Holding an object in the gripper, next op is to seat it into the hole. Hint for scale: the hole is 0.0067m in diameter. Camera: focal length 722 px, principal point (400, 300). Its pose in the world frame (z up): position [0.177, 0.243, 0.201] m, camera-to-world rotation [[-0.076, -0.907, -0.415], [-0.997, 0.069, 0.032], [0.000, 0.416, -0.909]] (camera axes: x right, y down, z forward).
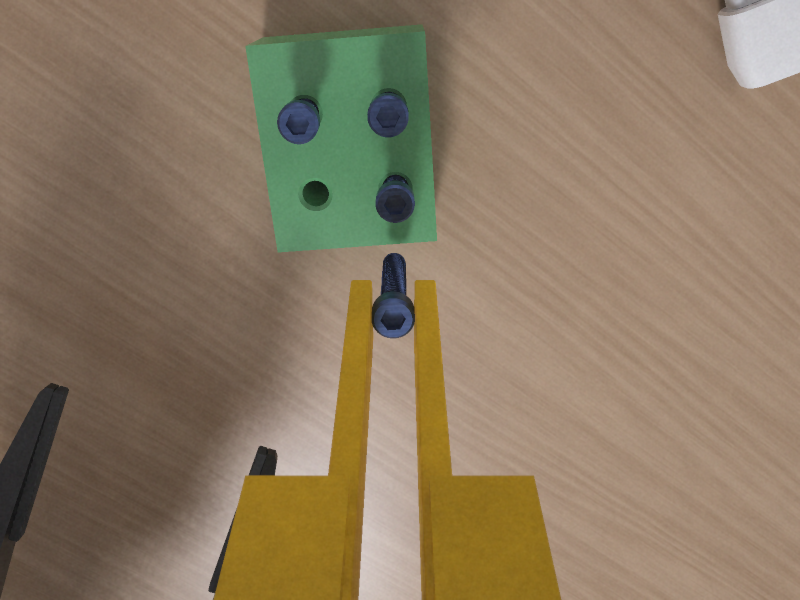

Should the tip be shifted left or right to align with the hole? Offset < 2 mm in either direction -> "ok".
left
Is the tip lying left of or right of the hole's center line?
right
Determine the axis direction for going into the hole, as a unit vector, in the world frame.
[0.00, 0.00, -1.00]
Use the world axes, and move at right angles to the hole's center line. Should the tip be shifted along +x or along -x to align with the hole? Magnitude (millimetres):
17.8 mm +x
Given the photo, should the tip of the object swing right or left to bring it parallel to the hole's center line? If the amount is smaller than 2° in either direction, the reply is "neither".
neither
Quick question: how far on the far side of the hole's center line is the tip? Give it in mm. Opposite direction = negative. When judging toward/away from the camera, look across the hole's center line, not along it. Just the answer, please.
12.3
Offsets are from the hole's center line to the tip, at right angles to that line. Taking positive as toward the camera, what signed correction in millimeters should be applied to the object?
+12.3 mm
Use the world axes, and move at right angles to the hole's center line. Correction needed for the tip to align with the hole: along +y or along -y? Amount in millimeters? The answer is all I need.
18.6 mm +y
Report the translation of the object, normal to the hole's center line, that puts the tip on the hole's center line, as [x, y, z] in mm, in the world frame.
[17.8, 18.6, 0.0]
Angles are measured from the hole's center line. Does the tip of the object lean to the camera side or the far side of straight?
It leans to the far side, by 2°.
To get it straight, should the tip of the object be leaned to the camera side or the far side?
Lean it 2° to the camera side.
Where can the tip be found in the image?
(394, 263)
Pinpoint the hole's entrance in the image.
(315, 194)
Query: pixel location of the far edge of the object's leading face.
(392, 273)
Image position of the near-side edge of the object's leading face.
(396, 252)
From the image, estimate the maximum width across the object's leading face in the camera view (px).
23
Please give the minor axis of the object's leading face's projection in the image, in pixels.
21
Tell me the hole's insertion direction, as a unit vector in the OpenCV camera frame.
[0.00, -0.42, 0.91]
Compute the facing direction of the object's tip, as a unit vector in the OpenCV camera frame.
[0.00, -0.39, 0.92]
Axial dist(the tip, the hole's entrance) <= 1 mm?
no
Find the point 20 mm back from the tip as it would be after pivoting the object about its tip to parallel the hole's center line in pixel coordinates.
(393, 295)
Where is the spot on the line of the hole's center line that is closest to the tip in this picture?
(312, 201)
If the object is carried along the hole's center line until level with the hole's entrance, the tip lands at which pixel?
(394, 255)
